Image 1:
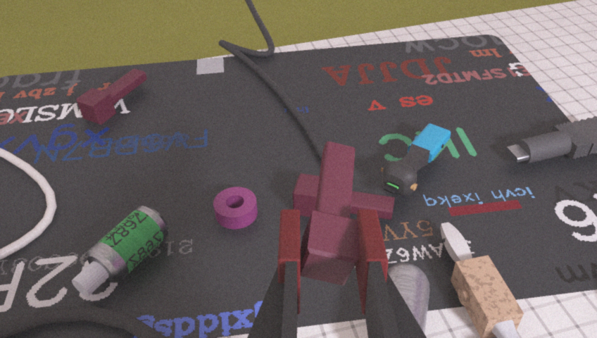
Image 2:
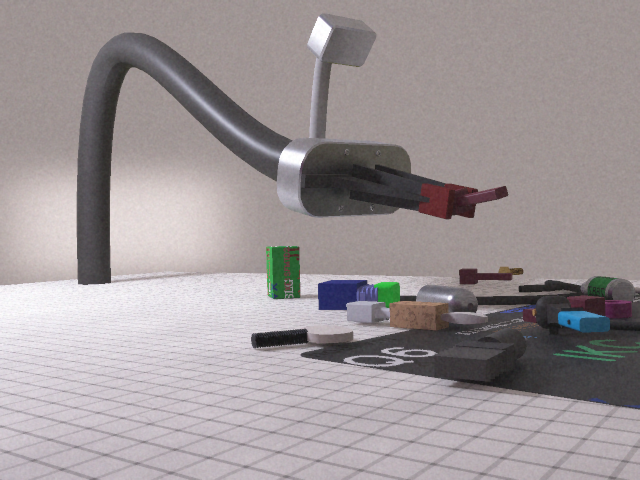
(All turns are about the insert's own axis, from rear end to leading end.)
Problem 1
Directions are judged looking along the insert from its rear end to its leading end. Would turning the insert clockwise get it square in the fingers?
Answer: No
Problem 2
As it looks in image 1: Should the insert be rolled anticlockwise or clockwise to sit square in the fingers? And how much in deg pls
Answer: Anticlockwise, 12°
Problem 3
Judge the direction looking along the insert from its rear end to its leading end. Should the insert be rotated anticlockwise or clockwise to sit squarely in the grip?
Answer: Anticlockwise
